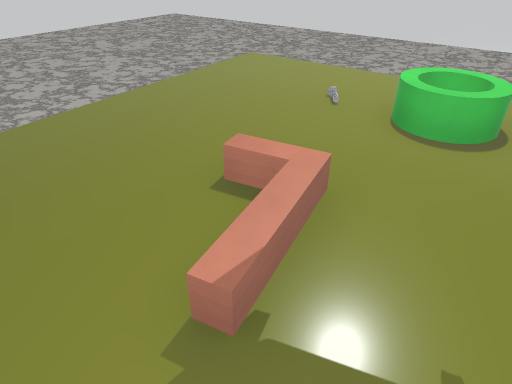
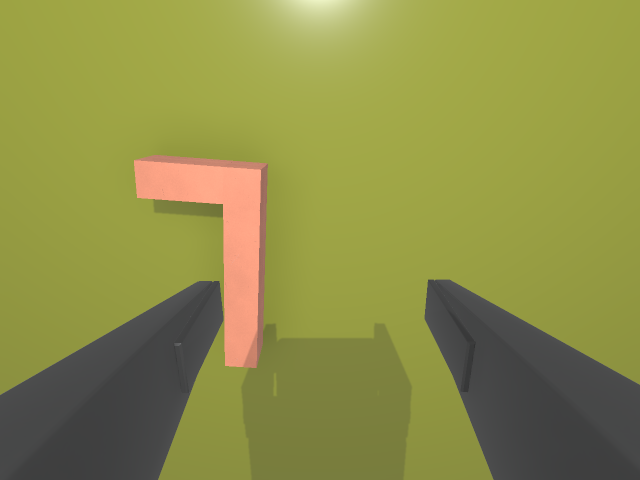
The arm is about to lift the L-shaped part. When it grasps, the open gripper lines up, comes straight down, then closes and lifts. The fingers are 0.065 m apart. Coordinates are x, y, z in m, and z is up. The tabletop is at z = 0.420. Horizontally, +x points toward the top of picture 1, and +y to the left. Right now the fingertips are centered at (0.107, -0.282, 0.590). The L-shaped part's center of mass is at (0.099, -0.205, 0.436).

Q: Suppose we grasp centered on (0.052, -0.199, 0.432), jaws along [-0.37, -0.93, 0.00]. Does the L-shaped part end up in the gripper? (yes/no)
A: yes
